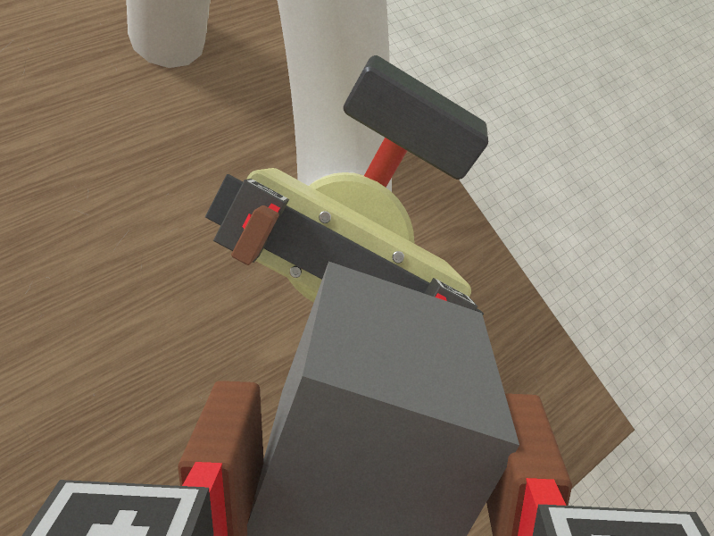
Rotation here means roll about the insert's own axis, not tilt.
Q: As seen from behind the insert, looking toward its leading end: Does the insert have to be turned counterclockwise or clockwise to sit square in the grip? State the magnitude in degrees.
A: Counterclockwise, 18.1 degrees
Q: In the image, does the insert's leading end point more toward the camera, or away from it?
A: Away
